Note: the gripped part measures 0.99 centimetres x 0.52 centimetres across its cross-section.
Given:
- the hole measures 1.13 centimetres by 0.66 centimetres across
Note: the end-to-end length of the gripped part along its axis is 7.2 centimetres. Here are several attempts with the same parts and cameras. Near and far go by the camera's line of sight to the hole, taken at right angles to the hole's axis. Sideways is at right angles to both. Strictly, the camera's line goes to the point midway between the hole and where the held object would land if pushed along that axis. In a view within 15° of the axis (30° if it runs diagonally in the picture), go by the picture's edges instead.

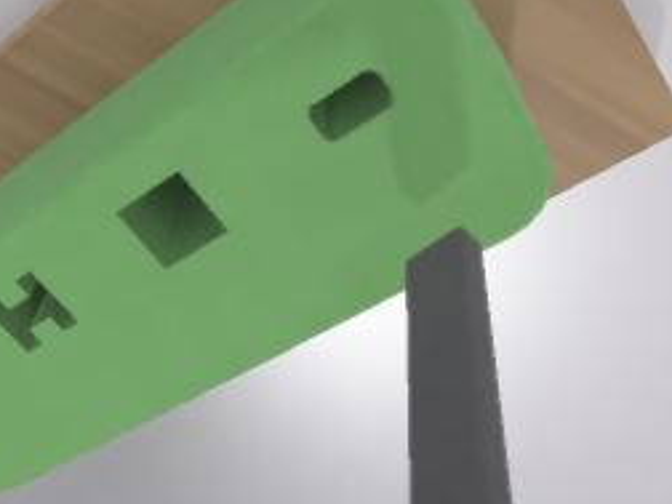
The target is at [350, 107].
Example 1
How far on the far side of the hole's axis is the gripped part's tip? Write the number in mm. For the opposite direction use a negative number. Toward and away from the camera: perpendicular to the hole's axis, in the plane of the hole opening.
19.6

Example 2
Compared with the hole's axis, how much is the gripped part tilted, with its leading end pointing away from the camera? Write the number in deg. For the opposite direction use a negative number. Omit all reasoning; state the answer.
-6

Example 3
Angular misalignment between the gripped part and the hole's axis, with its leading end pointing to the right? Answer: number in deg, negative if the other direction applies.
4

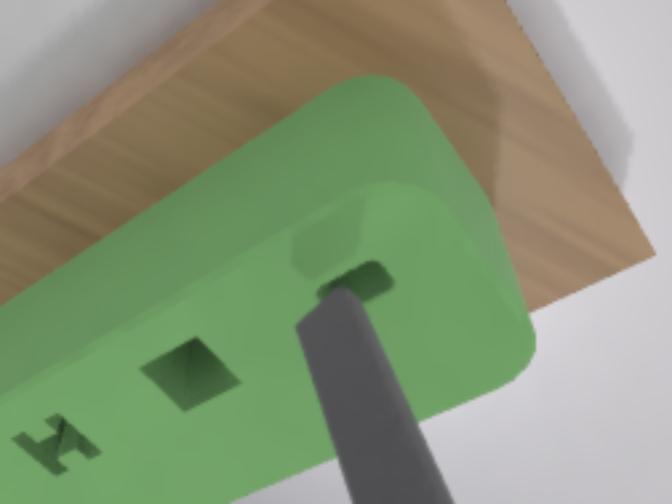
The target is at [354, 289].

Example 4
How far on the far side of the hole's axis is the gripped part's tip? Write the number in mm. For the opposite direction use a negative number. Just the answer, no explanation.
-1.7

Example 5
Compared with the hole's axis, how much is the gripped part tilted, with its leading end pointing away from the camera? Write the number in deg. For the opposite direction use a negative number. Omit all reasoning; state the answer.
5

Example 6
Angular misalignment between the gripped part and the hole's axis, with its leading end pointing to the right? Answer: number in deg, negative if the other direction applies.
-10

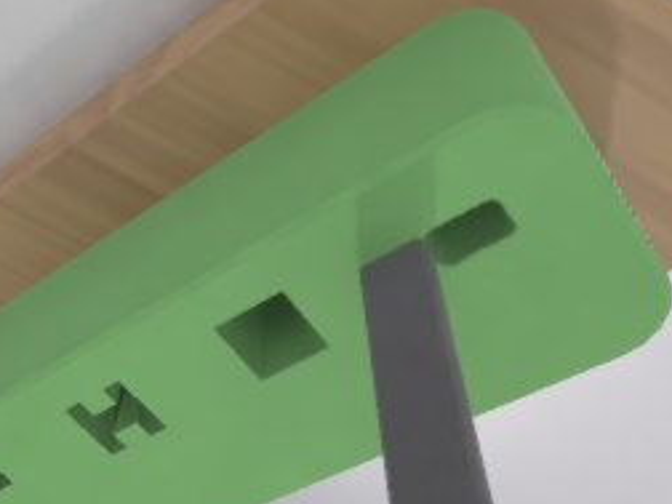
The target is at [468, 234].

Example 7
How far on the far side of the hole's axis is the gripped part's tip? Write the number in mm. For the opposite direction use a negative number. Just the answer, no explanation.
2.3

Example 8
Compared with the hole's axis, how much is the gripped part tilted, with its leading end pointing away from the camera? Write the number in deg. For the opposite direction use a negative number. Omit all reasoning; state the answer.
-4

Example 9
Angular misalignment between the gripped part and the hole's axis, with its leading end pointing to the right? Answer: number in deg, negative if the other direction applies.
-1

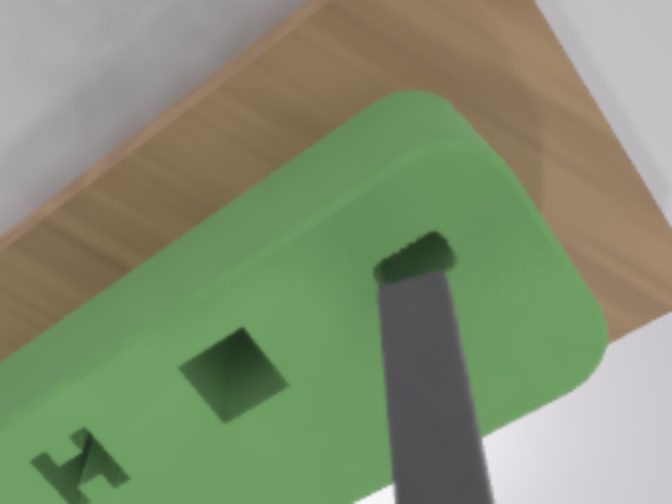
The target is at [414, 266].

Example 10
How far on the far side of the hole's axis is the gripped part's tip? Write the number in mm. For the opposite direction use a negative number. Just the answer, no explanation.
2.3

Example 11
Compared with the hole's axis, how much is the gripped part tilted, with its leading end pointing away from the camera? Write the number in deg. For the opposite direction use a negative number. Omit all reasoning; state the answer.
-9

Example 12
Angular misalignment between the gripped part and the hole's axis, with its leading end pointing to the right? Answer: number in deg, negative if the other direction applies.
7

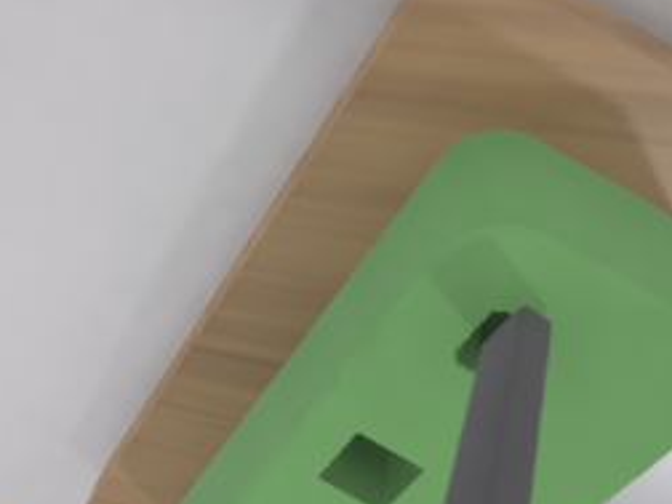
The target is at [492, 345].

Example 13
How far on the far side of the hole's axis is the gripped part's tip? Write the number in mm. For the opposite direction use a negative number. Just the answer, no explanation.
-2.6

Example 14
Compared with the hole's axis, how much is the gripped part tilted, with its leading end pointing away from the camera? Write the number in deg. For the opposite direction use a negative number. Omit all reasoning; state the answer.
5

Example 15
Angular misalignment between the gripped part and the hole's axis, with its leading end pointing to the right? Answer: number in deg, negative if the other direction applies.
7

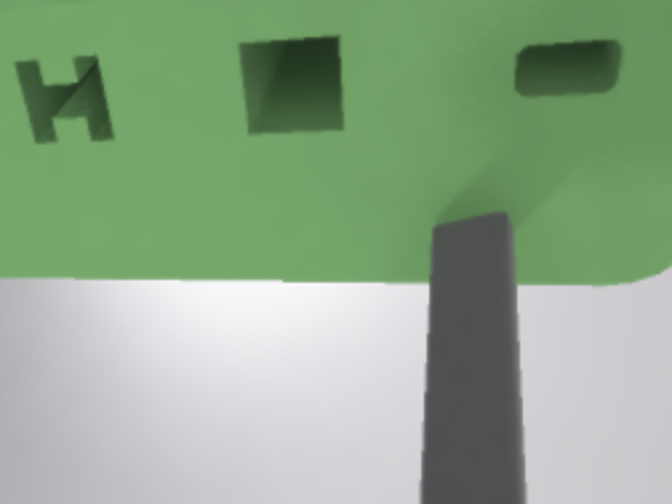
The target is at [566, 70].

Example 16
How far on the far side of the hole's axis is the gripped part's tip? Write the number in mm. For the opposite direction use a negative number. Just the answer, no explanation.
20.4

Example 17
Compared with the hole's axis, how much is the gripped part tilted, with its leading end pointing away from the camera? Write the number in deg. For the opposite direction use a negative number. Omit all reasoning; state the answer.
-9

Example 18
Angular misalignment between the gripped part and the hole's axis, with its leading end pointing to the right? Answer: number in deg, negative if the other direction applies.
1

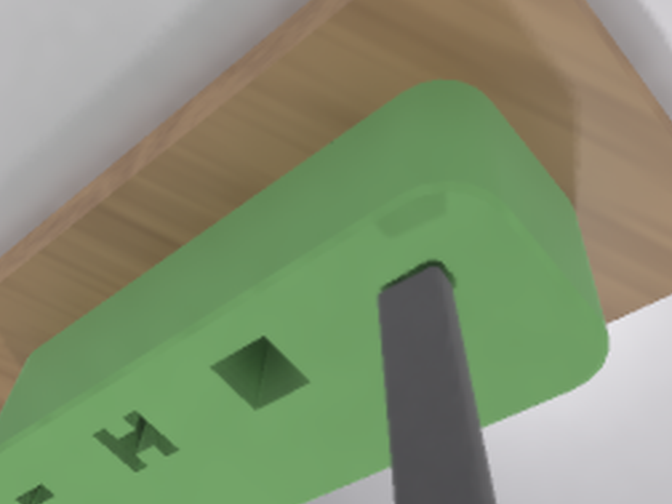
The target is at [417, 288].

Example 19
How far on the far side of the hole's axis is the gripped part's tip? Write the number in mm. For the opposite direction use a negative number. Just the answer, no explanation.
-6.9

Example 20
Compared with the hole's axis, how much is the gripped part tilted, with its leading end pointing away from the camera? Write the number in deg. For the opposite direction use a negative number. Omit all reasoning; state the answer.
2

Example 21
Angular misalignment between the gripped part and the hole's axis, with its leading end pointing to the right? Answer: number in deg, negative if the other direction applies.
-4
